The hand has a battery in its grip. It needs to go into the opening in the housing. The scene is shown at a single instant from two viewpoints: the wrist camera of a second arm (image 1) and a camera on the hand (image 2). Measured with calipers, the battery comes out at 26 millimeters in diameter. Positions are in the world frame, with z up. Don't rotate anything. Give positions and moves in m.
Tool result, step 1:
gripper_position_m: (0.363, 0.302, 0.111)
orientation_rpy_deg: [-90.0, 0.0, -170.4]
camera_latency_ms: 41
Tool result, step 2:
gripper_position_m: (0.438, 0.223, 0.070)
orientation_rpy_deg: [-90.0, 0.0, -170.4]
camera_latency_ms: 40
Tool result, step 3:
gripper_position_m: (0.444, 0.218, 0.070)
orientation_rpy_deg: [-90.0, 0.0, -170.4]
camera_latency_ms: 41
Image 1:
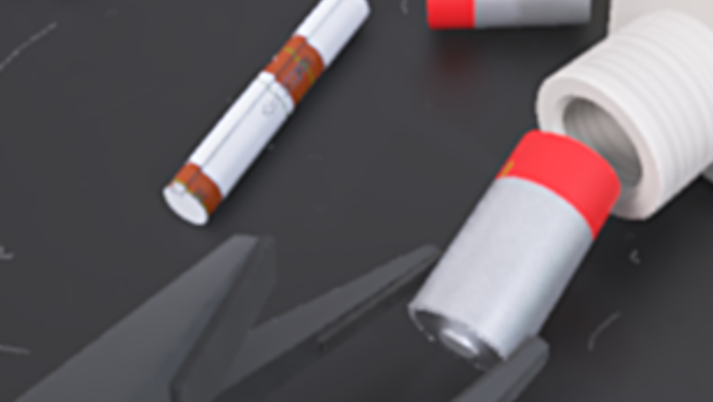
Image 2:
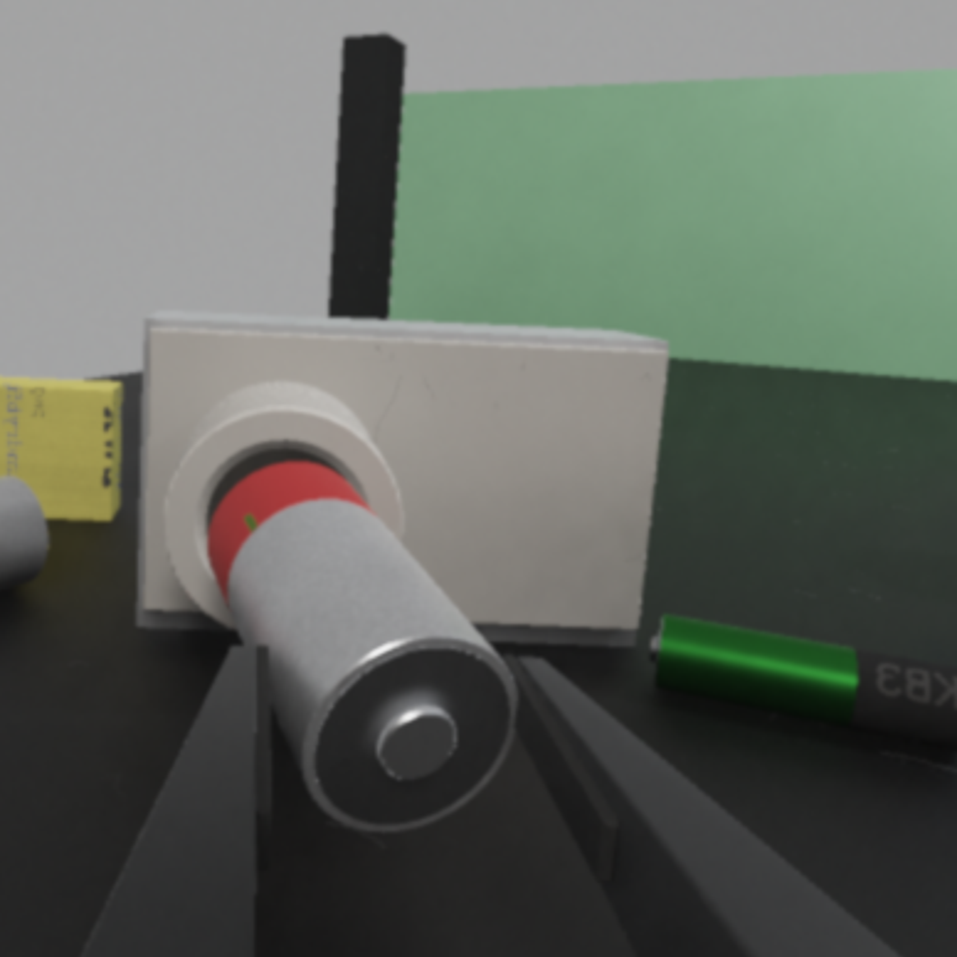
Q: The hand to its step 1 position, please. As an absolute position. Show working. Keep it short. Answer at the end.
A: Now at (0.444, 0.218, 0.070)
Move by (-0.081, 0.084, 0.041)
x: 0.444 - 0.081 = 0.363
y: 0.218 + 0.084 = 0.302
z: 0.070 + 0.041 = 0.111
=> (0.363, 0.302, 0.111)

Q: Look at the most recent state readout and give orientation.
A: [-90.0, 0.0, -170.4]
